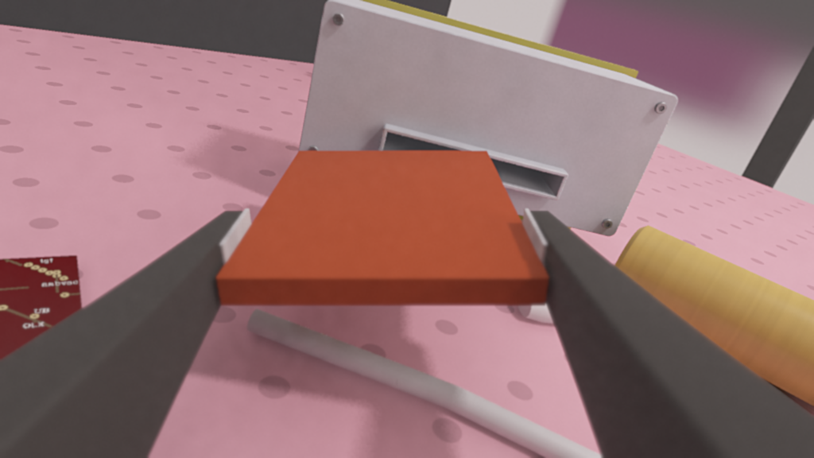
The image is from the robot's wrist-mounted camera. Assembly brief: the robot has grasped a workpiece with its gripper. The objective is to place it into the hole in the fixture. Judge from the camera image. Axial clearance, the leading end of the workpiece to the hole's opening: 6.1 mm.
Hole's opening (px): (473, 165)
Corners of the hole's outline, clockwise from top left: (387, 131), (564, 176), (556, 196), (381, 153)
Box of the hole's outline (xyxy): [381, 131, 564, 196]
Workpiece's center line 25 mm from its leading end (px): (391, 184)
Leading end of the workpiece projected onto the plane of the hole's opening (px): (393, 154)
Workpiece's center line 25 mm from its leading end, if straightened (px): (390, 184)
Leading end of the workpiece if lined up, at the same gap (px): (475, 170)

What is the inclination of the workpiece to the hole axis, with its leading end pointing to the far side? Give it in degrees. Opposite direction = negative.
0

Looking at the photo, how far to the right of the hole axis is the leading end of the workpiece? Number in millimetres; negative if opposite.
-28.4

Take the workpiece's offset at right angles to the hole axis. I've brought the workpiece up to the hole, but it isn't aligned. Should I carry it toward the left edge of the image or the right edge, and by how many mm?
The right edge, 28.4 mm

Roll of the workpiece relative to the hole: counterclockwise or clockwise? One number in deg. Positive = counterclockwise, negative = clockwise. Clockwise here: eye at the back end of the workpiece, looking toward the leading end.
+15

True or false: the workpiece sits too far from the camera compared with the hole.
False

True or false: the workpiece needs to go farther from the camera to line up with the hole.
True

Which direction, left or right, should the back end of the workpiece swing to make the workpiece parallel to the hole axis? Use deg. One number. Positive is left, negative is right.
0
